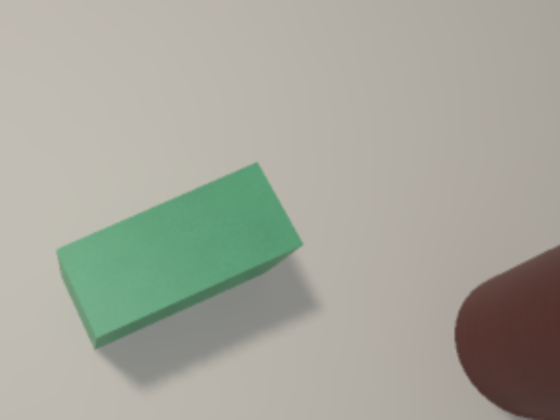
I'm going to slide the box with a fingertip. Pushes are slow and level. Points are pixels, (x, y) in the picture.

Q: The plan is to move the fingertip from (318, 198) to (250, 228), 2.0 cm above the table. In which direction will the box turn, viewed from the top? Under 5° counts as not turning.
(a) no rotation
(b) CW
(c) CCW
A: a
